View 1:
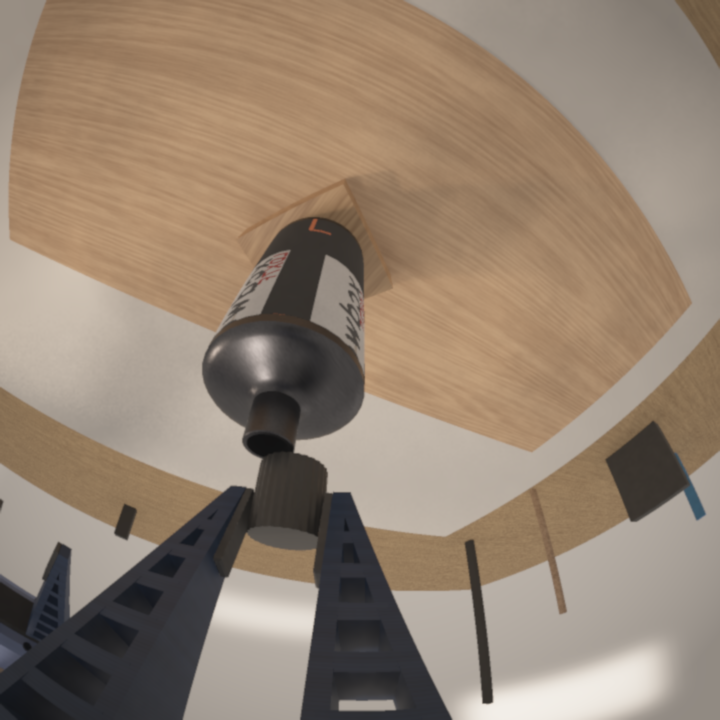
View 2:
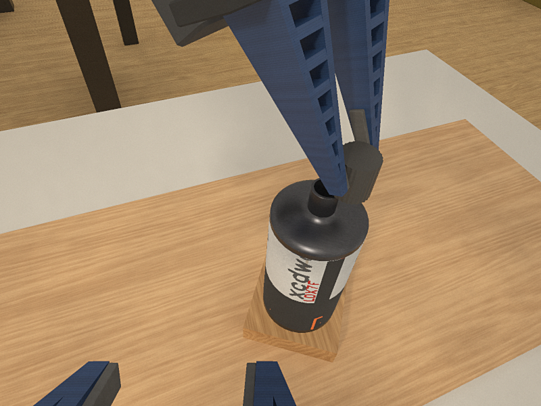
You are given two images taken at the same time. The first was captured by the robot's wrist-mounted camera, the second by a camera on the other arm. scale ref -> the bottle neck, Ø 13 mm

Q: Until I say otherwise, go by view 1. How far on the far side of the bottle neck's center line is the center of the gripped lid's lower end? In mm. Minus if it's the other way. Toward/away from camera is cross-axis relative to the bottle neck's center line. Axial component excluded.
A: 6.8
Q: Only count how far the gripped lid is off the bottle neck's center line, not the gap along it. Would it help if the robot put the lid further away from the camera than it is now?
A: No
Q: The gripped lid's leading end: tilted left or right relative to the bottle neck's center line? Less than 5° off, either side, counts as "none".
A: none
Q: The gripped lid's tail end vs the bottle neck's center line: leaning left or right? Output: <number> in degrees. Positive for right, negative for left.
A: 0
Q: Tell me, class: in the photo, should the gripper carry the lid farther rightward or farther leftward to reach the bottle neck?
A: It should carry it farther leftward.
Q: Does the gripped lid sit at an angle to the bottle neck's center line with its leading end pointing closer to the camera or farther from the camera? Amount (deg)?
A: 0°
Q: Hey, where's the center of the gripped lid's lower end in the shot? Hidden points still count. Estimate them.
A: (293, 470)
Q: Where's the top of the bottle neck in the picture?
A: (267, 447)
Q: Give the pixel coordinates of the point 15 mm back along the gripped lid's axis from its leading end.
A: (286, 524)
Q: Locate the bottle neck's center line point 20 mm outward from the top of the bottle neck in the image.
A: (252, 524)
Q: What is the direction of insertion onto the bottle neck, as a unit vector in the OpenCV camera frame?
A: [0.00, -0.65, 0.76]
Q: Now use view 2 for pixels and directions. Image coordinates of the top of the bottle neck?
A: (326, 187)
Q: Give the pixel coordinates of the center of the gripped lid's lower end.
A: (350, 189)
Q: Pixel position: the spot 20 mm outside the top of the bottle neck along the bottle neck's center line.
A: (334, 152)
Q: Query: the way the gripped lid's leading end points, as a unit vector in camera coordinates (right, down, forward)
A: [-0.05, 0.65, 0.76]
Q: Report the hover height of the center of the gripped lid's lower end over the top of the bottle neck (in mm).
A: 1.1 mm
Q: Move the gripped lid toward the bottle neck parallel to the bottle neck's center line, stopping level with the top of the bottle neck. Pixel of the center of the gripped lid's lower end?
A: (349, 190)
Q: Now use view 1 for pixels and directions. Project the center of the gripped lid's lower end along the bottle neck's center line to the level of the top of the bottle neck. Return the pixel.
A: (294, 466)
